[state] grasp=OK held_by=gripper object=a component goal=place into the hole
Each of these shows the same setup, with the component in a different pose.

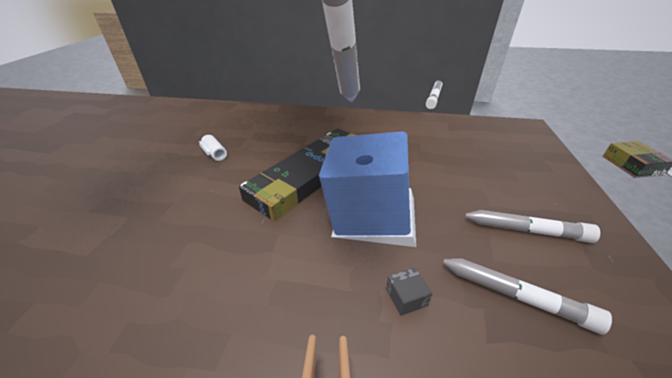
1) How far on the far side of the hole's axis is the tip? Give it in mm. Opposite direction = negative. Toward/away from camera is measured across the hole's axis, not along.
-0.9
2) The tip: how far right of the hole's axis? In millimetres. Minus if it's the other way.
-2.4
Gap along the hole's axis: 39.4 mm

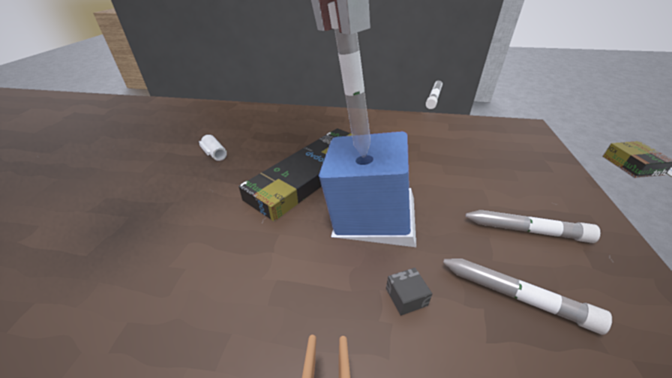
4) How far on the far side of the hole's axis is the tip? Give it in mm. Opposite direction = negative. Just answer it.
0.0
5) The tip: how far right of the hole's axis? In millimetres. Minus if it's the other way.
0.0
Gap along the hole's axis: 2.7 mm

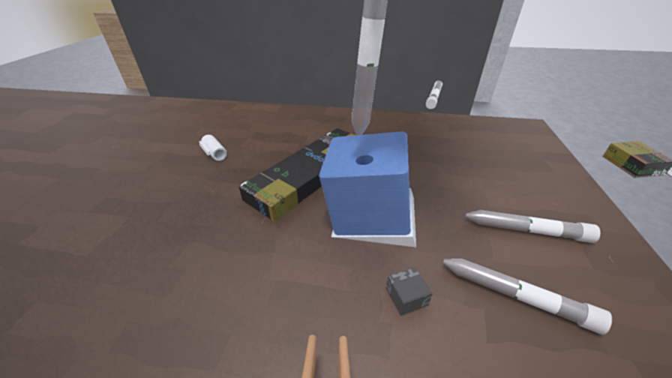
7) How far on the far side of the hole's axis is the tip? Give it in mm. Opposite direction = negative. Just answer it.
0.0
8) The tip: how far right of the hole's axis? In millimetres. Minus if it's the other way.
-1.4
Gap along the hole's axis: 16.8 mm

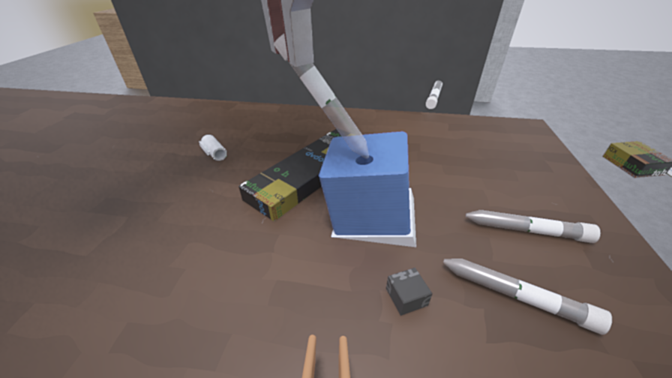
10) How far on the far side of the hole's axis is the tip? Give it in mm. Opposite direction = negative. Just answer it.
1.1
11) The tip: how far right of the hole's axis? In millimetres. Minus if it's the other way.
2.0
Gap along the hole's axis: 0.8 mm

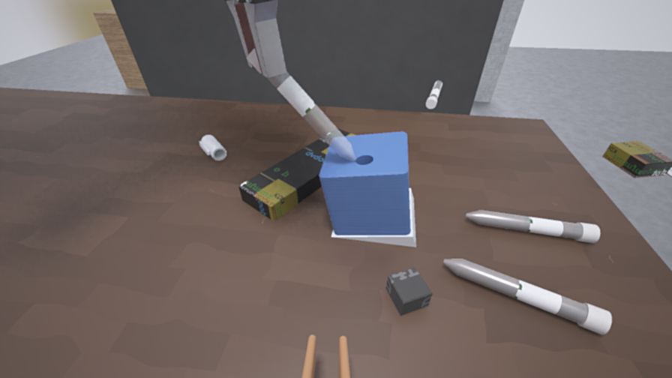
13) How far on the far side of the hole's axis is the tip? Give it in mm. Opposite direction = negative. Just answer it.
0.2
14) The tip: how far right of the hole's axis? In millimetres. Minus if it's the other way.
-6.3
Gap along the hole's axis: 0.8 mm

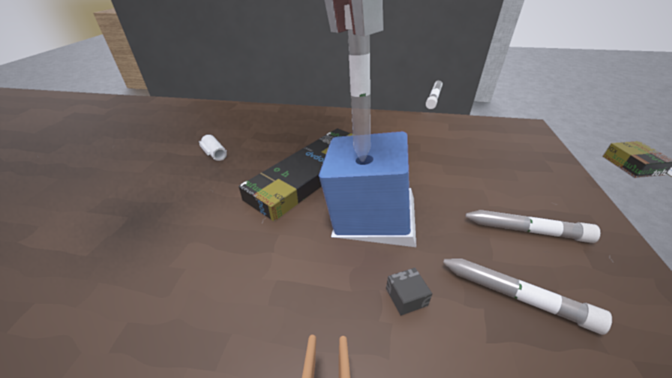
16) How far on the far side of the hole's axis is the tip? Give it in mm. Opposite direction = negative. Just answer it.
-0.8
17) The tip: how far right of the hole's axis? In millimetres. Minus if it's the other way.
-1.2
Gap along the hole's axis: 0.3 mm

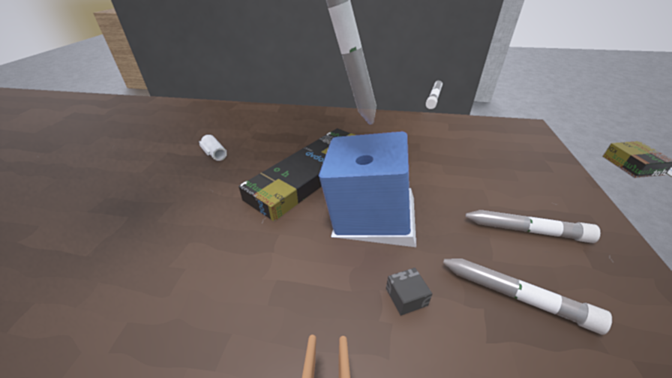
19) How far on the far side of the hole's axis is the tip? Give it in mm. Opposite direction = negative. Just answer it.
0.2
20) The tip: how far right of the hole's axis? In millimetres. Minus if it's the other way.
6.7
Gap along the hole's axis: 23.4 mm

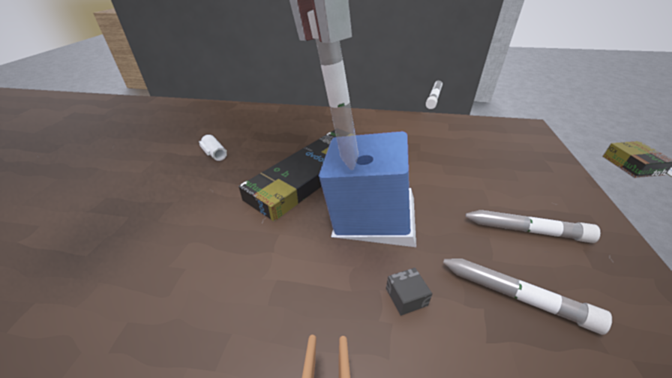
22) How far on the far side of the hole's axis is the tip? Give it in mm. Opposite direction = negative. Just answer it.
-10.9
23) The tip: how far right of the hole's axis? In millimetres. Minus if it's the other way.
-8.2
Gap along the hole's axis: 2.3 mm
